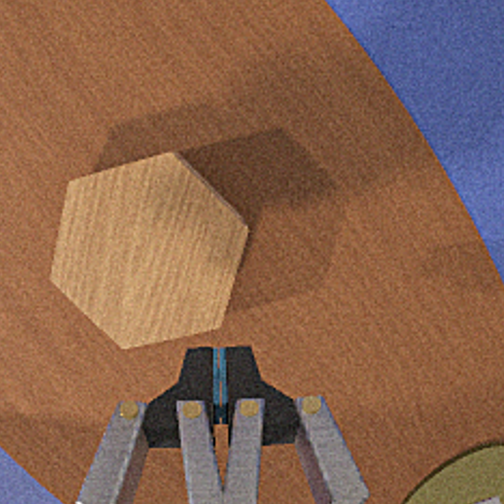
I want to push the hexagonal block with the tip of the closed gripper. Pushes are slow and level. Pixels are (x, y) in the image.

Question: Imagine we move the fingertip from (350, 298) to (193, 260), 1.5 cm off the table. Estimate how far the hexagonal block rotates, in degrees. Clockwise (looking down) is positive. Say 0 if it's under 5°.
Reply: 0
